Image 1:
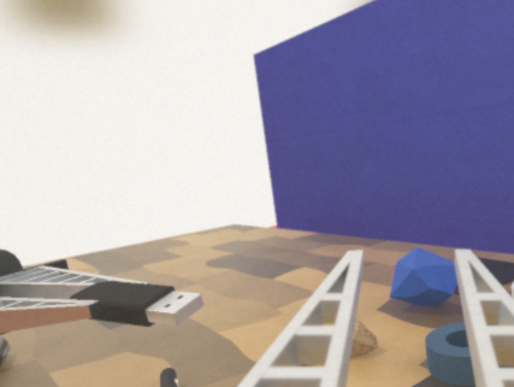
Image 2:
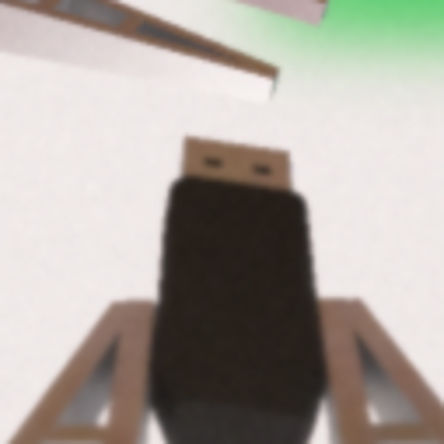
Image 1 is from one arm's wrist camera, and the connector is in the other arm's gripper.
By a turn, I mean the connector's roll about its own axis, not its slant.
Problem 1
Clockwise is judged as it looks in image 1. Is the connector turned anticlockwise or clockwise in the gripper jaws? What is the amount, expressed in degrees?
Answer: anticlockwise, 11°
